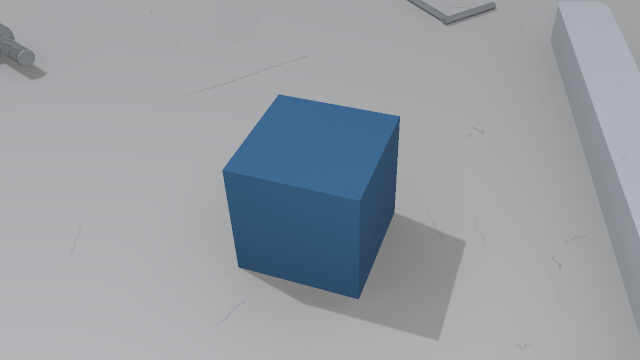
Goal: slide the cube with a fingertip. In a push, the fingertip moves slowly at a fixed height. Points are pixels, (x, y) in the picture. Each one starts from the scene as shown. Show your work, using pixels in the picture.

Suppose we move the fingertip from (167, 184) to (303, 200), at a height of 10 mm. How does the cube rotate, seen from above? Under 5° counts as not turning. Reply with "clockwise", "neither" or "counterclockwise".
Center of mass: (317, 193)
Looking along the push, its line passes 6 mm left of the center of mass.
Pushing on the left turns it clockwise.
Answer: clockwise

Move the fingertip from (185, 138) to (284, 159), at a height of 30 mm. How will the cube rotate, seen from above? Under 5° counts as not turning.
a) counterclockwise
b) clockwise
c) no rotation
Center of mass: (317, 193)
The line of the push goes through the center of mass.
That leaves almost no lever to turn it.
Answer: c
